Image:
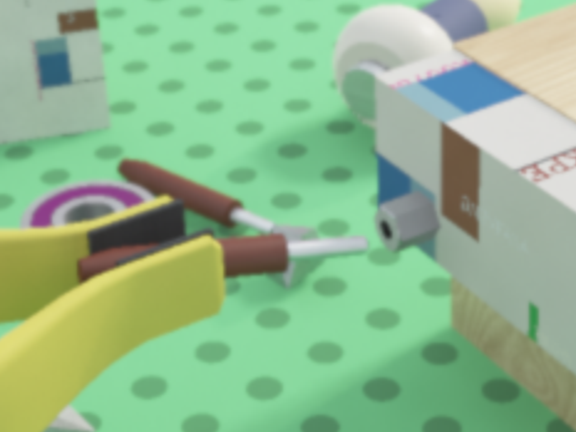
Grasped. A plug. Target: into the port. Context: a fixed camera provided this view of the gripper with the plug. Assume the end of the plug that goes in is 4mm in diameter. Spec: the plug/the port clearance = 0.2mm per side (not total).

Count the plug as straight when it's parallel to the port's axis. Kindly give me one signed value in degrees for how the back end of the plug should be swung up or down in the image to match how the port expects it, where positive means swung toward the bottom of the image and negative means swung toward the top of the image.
+14°
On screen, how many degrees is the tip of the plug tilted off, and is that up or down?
14°, down
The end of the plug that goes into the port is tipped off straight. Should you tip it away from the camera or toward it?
away
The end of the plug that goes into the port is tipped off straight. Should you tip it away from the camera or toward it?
away
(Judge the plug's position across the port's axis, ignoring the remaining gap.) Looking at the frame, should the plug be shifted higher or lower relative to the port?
Higher
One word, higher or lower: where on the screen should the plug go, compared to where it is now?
higher
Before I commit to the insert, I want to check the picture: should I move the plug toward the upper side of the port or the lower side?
Move it toward the upper side in the picture.
